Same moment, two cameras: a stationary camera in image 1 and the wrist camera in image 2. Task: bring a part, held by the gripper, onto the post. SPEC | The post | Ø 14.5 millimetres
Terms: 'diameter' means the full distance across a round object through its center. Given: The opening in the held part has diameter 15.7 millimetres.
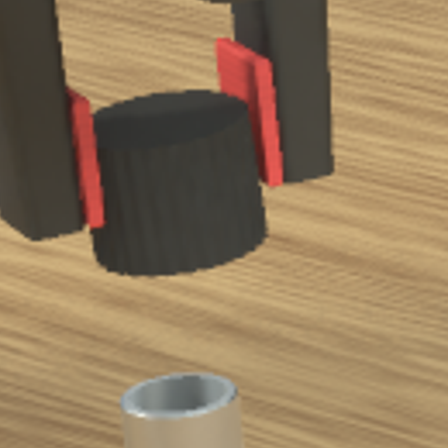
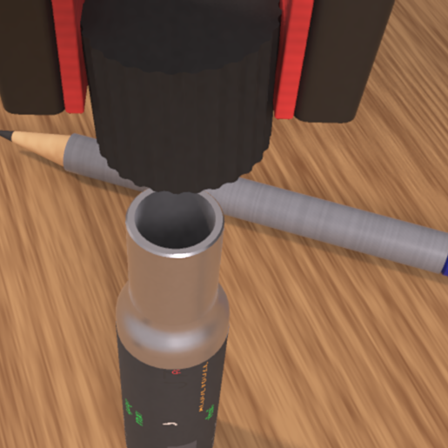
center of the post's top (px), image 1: [178, 394]
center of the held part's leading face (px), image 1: [181, 244]
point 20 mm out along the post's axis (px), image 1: [161, 240]
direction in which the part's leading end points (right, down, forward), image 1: [0.11, 0.92, 0.38]
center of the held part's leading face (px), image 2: [183, 130]
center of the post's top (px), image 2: [175, 217]
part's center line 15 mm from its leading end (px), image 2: [179, 18]
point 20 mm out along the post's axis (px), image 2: [177, 108]
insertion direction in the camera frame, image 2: [-0.02, 0.55, 0.83]
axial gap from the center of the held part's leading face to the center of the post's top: 20.8 mm
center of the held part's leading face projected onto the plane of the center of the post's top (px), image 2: [179, 243]
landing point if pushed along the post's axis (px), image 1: [199, 404]

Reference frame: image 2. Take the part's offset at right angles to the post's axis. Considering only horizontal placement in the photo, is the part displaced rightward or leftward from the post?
It's displaced rightward.

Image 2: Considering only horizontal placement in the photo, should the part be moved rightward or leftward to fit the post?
It should be moved leftward.

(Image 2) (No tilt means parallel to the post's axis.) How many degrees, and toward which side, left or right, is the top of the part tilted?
3 degrees, left

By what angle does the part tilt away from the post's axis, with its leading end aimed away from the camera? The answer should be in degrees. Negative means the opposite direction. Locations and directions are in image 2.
-1

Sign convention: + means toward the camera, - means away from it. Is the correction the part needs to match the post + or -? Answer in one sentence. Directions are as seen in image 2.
The correction is -.

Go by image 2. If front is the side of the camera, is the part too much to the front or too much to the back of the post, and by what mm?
Too much to the front, 4.9 mm.

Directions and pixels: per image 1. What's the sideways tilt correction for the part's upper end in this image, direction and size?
Right, 3°
